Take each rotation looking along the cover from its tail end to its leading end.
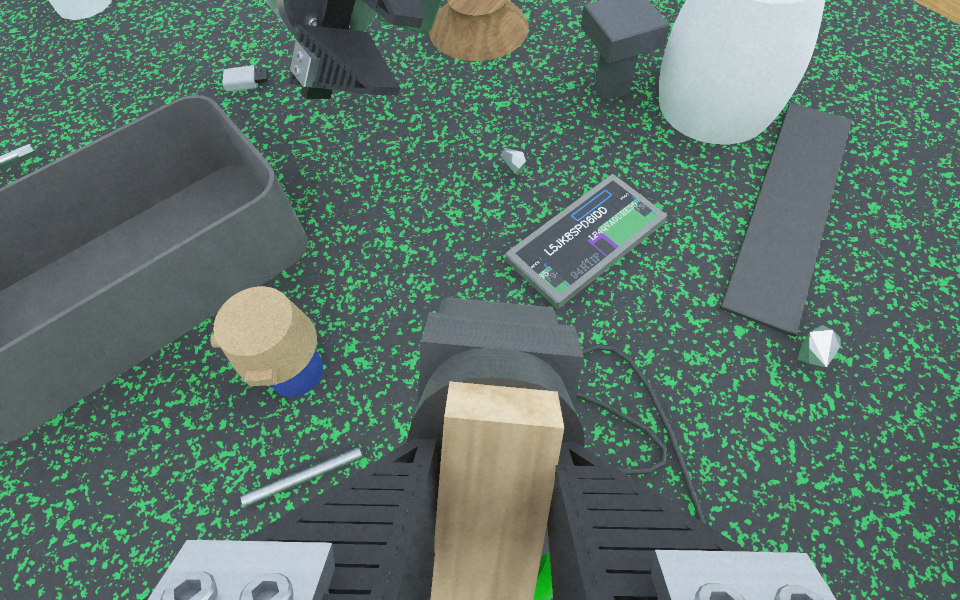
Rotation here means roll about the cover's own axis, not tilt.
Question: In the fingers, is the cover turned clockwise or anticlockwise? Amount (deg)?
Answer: 5.3 degrees clockwise
